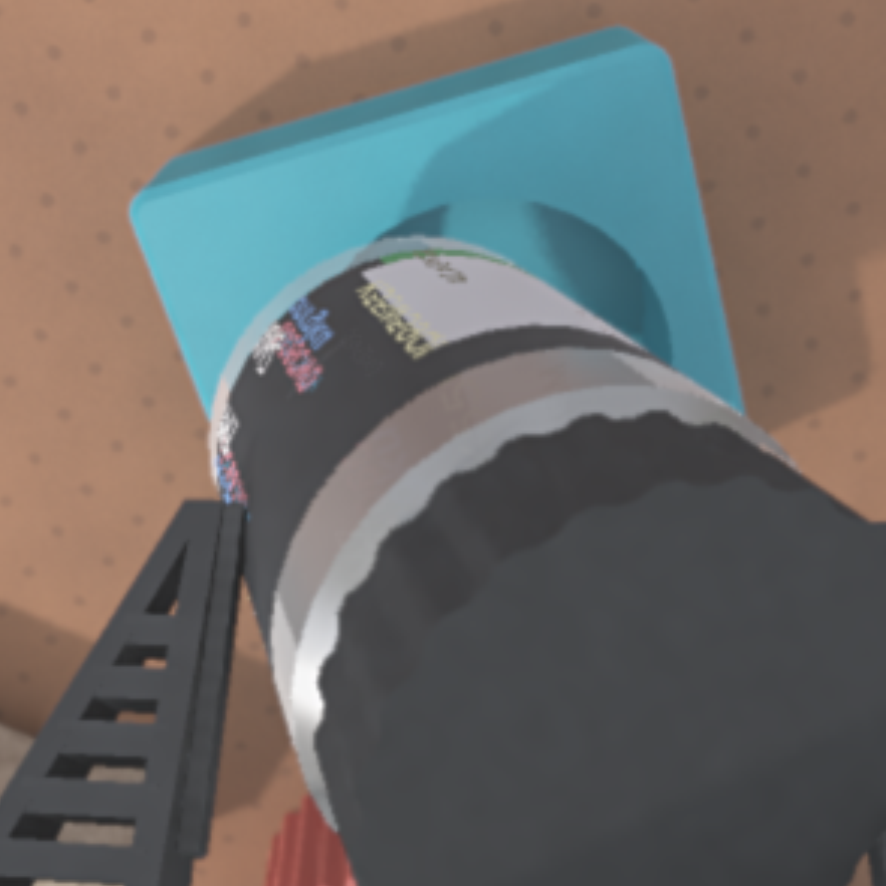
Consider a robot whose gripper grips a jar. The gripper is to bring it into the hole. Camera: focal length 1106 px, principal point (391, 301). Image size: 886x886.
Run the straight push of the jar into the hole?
No. Swing the jar's back end 17° left, pivoting on its leading end. Shift the jar 12.2 mm right. Then guide it straight in.

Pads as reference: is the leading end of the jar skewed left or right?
Left
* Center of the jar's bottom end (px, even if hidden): (401, 421)
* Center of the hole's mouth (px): (489, 374)
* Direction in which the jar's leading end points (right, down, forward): [-0.28, -0.28, 0.92]
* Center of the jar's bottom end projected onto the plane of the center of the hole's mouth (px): (402, 378)
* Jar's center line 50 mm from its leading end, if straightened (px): (398, 683)
